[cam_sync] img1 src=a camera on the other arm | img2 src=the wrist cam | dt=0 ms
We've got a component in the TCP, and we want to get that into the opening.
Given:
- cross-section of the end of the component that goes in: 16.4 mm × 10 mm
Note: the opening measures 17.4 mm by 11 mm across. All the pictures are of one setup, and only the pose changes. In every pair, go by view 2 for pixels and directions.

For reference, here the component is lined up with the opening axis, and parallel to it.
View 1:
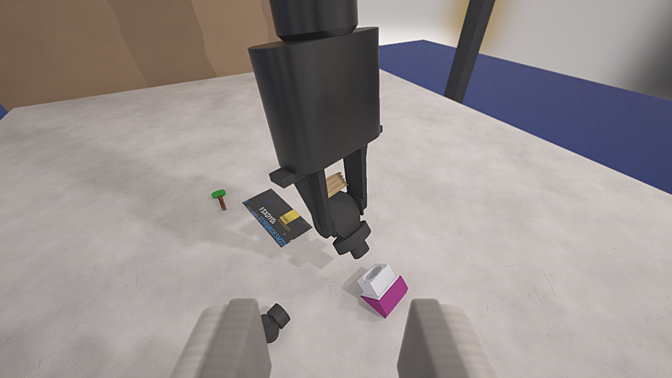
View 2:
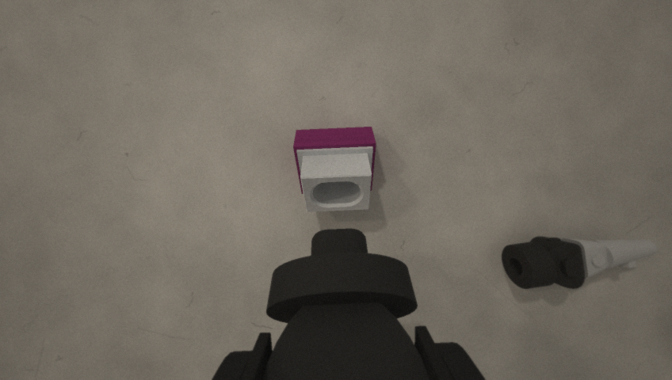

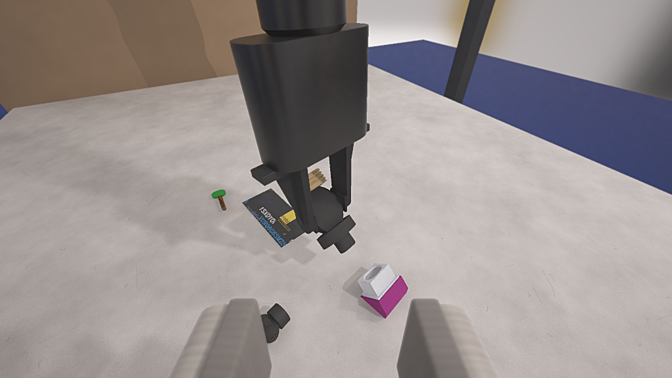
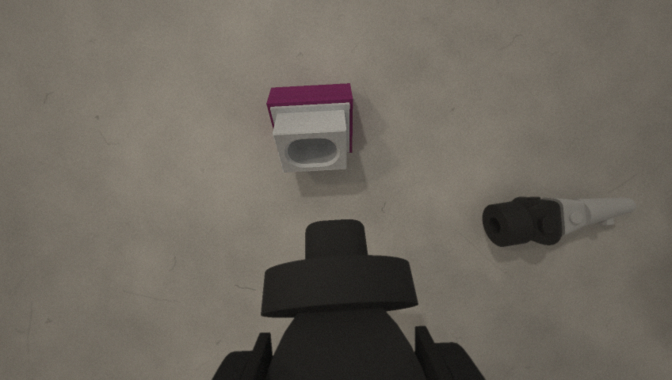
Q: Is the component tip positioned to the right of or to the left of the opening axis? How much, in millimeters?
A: Right, 7 mm

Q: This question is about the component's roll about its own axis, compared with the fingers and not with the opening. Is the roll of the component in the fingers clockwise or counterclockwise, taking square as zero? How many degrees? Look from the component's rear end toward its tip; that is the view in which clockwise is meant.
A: 0°

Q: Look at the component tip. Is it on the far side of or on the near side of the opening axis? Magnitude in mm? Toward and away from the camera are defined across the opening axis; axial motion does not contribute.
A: Far side, 3 mm

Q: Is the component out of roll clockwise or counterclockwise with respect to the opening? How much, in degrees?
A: 0°

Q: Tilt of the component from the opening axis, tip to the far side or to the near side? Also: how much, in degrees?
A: Near side, 9°

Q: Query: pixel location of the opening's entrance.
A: (312, 153)

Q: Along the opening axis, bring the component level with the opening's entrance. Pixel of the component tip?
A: (331, 159)

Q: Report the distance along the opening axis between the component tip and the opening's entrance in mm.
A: 29 mm
